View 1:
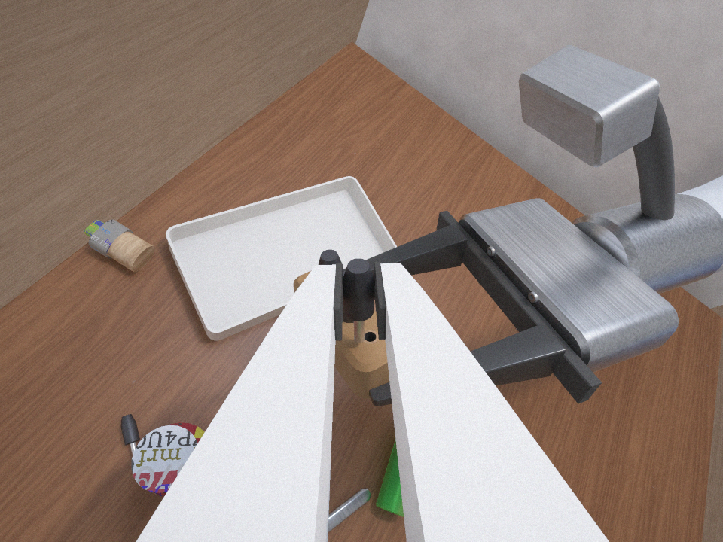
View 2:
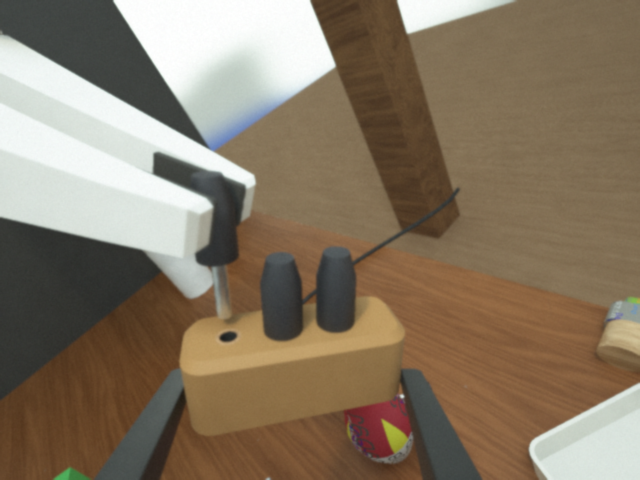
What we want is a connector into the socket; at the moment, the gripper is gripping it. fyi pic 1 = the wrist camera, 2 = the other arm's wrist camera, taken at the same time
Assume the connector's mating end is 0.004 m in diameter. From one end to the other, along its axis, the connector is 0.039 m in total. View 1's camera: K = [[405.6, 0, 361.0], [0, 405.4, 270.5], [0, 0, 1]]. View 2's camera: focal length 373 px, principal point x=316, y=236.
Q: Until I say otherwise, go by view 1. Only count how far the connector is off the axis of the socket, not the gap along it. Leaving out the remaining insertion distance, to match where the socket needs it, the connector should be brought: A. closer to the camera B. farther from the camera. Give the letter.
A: B
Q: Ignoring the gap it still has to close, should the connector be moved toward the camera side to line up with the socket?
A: No
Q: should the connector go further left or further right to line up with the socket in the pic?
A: further right
